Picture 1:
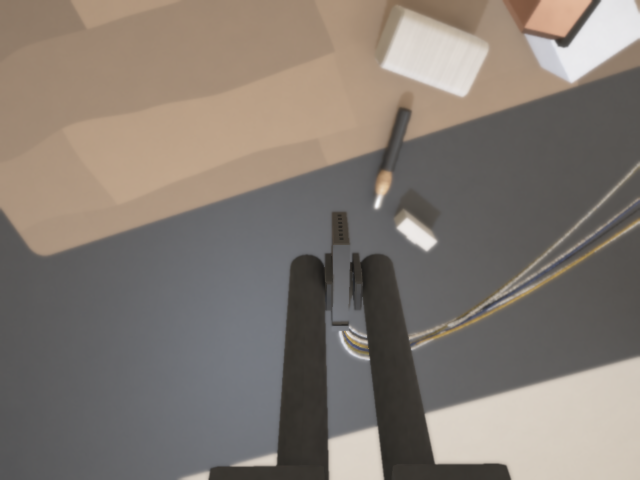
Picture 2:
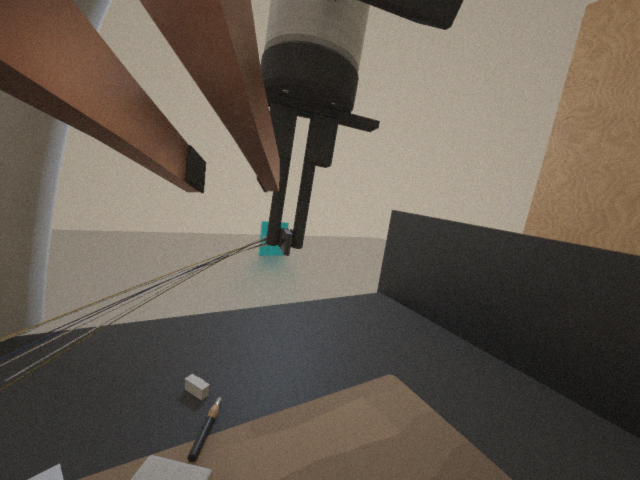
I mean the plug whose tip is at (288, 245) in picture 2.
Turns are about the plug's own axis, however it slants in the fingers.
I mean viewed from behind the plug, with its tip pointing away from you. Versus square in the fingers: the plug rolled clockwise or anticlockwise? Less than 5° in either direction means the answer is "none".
none
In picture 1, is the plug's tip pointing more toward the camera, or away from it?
toward
